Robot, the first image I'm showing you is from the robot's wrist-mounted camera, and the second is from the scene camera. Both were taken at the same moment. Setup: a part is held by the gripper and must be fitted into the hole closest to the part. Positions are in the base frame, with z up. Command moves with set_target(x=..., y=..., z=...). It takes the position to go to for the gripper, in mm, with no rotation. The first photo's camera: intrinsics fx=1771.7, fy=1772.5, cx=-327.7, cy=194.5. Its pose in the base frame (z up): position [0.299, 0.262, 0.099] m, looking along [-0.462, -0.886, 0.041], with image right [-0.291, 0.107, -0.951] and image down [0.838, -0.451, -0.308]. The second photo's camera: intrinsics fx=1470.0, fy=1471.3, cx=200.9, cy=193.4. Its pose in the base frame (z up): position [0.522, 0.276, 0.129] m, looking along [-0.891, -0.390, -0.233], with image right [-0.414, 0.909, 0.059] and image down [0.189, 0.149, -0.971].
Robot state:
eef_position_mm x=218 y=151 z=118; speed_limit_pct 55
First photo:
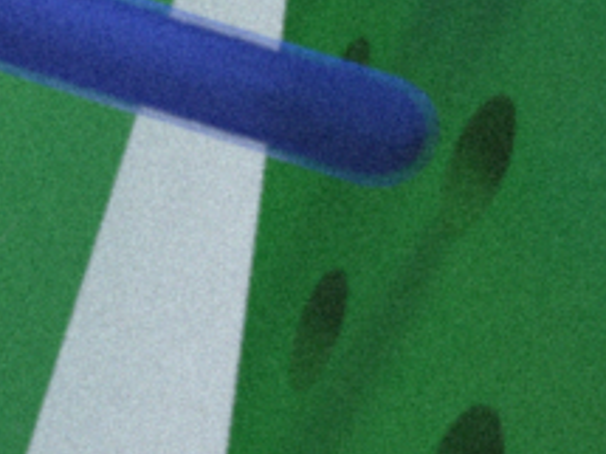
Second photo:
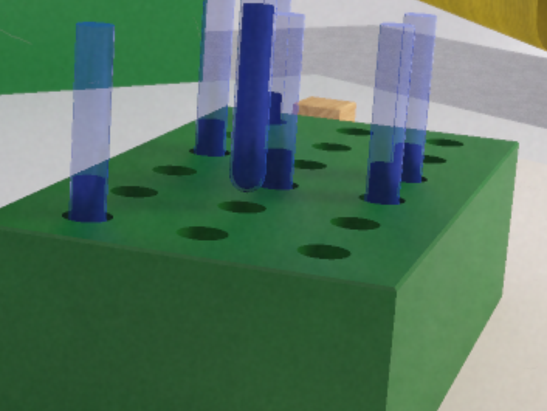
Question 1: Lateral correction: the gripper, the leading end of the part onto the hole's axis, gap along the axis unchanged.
set_target(x=218, y=150, z=118)

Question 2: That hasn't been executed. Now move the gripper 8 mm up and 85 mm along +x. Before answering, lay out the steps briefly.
Now at x=218 y=151 z=118
Move by x=85 y=0 z=8
x: 218 + 85 = 303
y: 151 + 0 = 151
z: 118 + 8 = 126
Answer: set_target(x=303, y=151, z=126)
